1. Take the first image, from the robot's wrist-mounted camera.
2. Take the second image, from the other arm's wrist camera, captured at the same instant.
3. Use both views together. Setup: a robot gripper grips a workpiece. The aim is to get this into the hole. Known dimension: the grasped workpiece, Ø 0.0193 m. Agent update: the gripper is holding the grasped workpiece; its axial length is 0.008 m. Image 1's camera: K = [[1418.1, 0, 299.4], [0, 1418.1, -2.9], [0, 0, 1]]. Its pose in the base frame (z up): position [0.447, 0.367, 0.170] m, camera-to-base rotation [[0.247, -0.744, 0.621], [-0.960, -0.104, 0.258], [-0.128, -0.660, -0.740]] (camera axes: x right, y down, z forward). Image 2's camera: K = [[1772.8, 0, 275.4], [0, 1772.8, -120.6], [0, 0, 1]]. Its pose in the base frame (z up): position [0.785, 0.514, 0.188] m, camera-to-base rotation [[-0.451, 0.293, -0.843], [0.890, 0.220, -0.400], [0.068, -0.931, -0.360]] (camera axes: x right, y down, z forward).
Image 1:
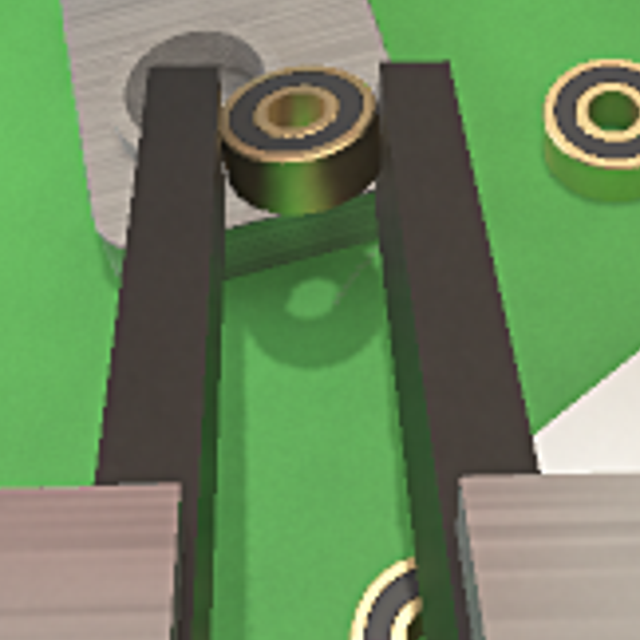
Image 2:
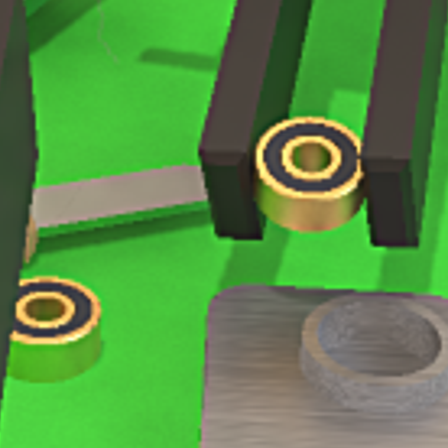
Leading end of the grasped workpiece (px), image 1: [305, 162]
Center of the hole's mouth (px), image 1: [195, 85]
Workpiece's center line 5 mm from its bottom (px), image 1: [299, 130]
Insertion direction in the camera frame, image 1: [0.13, 0.66, 0.74]
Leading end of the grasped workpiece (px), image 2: [309, 189]
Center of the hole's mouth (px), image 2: [379, 337]
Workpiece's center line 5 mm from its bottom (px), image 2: [310, 169]
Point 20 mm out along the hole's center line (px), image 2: [390, 231]
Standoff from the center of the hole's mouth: 11.4 mm
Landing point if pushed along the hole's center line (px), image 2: [304, 245]
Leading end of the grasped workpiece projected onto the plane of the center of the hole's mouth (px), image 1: [316, 213]
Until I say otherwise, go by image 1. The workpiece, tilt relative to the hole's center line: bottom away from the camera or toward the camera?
Toward
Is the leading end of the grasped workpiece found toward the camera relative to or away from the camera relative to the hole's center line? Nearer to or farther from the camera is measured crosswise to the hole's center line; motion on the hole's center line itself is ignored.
Toward
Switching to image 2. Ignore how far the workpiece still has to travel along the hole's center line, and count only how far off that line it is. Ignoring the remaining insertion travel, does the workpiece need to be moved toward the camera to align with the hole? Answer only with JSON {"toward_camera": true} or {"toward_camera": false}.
{"toward_camera": true}
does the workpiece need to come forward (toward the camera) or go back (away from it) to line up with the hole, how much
forward, 24.5 mm
